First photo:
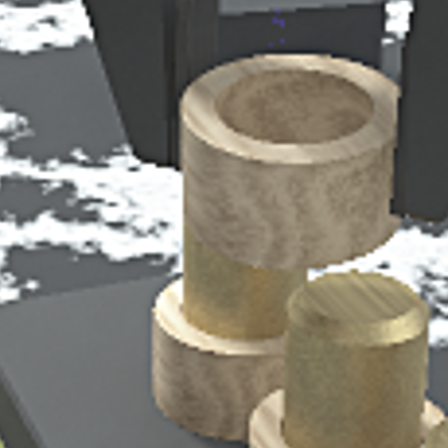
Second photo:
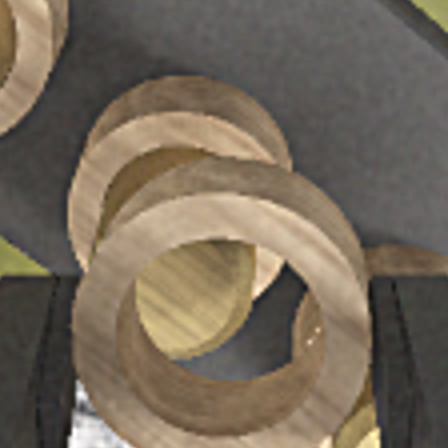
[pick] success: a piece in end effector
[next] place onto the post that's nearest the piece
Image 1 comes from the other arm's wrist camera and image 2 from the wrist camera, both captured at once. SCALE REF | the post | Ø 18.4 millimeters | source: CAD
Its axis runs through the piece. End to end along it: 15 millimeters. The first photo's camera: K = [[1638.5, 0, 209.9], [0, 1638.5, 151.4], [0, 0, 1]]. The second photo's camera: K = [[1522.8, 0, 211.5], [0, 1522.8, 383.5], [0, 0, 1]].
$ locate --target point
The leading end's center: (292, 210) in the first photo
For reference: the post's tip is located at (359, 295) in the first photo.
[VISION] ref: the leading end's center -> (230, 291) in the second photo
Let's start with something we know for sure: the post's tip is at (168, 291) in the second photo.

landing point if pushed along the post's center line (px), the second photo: (234, 240)
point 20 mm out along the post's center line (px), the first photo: (368, 150)
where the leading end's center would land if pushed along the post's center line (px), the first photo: (288, 301)
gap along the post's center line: 13 mm

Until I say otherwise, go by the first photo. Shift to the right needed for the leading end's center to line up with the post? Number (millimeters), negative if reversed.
+9

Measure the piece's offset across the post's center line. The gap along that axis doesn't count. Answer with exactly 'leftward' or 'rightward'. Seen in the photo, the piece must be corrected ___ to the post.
rightward

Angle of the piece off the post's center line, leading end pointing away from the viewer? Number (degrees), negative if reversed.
+7

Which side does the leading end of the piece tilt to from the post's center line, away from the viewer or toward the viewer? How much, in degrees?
7° away

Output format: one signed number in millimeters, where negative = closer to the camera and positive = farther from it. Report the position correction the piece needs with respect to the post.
3

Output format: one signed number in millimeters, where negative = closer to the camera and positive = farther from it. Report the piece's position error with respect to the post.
-3
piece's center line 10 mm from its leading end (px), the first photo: (293, 139)

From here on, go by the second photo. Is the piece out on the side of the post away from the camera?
No

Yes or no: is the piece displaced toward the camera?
Yes
